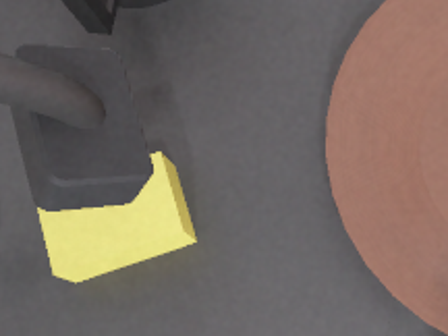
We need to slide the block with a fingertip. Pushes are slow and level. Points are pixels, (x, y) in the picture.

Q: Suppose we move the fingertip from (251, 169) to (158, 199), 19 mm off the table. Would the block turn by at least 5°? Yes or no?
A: No
